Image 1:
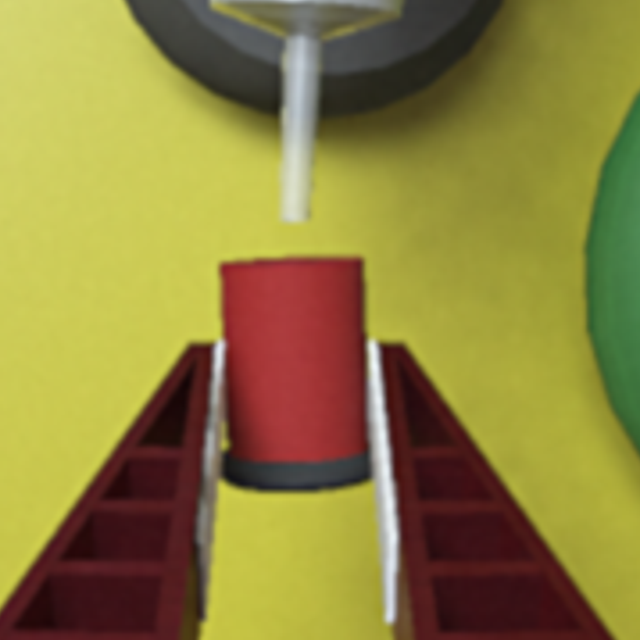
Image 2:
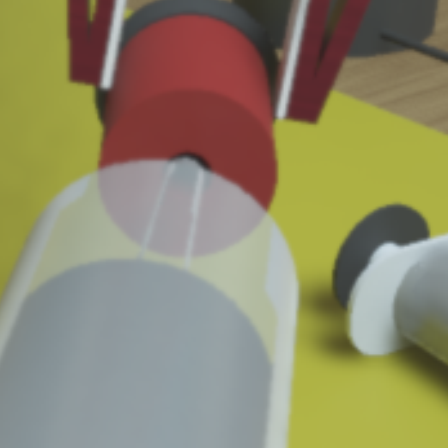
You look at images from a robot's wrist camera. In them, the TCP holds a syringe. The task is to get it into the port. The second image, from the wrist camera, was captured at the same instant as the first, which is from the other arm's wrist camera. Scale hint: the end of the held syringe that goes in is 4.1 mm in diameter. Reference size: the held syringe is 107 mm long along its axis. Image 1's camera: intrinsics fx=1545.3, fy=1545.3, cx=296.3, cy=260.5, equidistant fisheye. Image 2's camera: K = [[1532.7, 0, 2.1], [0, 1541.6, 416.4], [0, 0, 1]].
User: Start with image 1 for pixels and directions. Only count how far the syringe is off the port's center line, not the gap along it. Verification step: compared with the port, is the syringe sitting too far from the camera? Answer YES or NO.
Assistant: NO
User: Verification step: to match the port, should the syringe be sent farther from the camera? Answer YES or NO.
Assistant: YES
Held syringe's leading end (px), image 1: [294, 221]
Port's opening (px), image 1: [291, 260]
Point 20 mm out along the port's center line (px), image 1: [284, 77]
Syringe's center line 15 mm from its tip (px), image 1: [302, 83]
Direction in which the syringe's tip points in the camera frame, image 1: [-0.05, 1.00, 0.06]
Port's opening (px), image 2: [187, 175]
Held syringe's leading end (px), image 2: [184, 176]
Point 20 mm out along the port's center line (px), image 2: [186, 276]
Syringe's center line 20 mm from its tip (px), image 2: [159, 276]
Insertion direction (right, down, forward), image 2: [0.10, -0.52, 0.85]
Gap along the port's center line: 4 mm
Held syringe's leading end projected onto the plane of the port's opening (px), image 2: [184, 157]
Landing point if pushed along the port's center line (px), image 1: [296, 261]
